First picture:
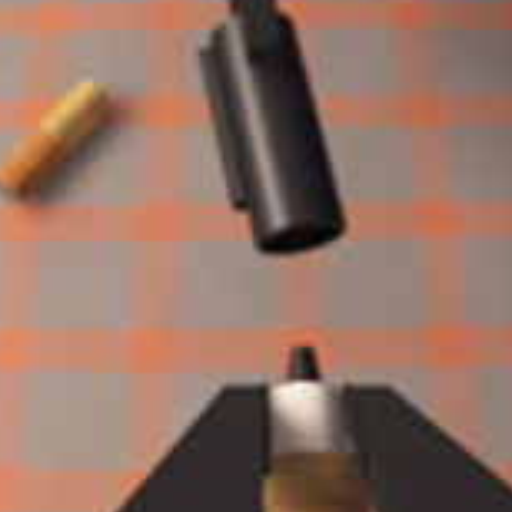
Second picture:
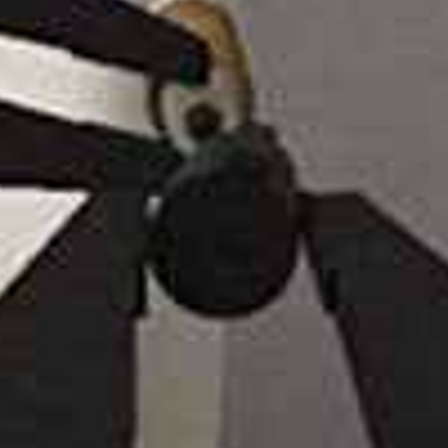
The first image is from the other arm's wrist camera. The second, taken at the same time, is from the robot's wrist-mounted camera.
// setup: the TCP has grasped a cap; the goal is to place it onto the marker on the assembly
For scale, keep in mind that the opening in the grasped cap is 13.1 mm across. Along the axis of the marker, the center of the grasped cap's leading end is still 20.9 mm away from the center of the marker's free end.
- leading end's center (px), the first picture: (301, 239)
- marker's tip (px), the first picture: (302, 349)
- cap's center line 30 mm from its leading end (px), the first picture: (264, 84)
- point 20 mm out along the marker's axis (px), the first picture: (295, 234)
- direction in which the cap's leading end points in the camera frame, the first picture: [0.20, 0.92, -0.33]
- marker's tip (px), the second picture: (205, 135)
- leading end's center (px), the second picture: (239, 188)
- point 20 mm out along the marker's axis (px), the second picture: (210, 176)
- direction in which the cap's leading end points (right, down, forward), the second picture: [0.09, -0.01, 1.00]
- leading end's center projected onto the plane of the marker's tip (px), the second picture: (230, 144)
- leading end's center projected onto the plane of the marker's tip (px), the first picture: (309, 356)

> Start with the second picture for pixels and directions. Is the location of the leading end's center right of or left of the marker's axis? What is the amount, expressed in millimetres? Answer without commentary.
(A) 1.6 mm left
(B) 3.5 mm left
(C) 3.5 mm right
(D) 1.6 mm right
C

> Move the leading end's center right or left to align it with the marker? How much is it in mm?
left, 3.5 mm

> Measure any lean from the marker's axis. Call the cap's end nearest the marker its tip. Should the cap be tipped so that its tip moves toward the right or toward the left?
Its tip should move toward the left.

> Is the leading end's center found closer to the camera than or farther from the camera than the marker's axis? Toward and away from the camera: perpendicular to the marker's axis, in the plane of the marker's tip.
farther

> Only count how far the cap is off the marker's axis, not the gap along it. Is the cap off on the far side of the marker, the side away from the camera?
Yes

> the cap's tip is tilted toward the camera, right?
no

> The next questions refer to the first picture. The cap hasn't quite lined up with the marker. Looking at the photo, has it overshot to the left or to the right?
It has overshot to the right.

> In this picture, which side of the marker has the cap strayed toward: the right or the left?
It has strayed toward the right.
